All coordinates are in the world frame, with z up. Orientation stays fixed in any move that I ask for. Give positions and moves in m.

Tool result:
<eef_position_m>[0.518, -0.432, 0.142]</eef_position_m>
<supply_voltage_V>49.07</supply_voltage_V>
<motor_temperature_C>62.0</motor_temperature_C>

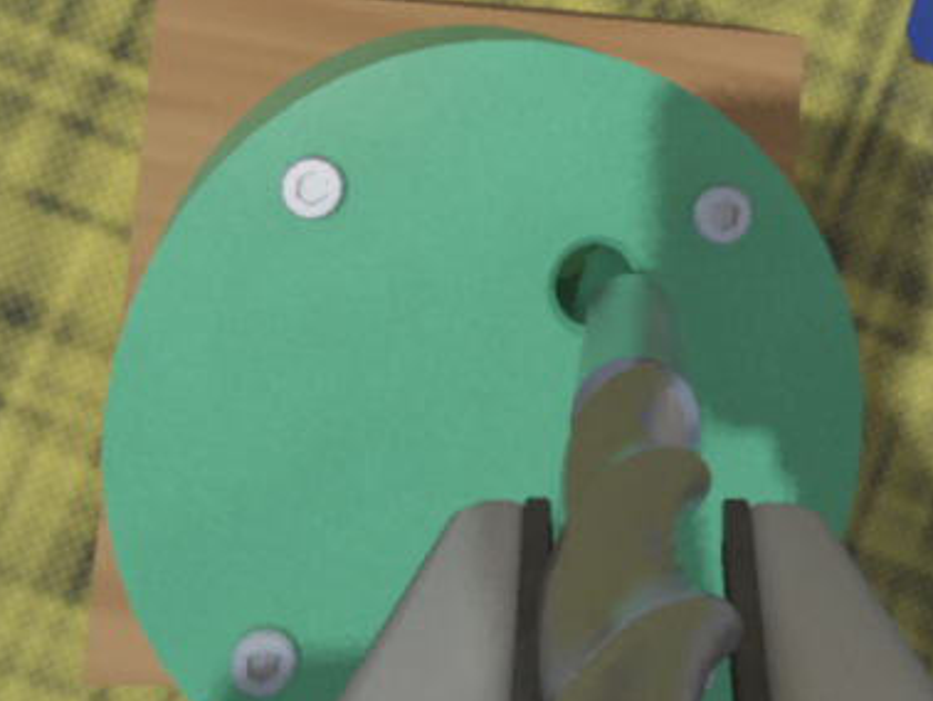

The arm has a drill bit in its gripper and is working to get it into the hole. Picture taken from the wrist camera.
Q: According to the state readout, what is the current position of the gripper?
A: [0.518, -0.432, 0.142]
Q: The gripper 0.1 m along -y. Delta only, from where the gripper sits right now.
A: [0.000, -0.100, 0.000]
